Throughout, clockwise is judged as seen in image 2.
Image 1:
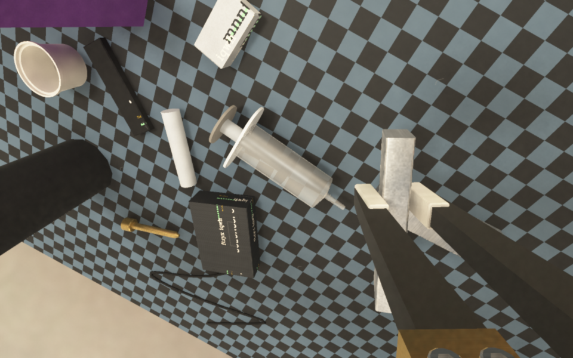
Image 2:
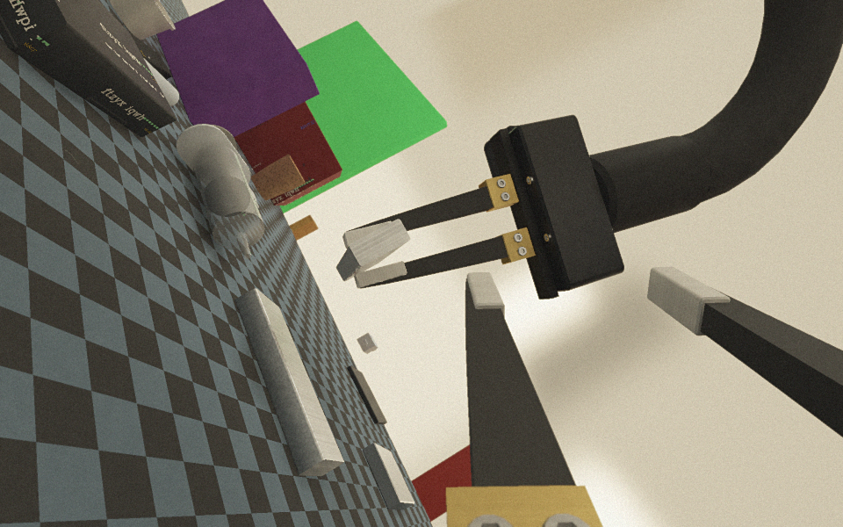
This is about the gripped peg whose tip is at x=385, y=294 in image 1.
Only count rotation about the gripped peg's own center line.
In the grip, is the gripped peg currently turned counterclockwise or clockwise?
counterclockwise
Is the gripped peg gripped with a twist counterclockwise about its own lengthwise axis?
yes
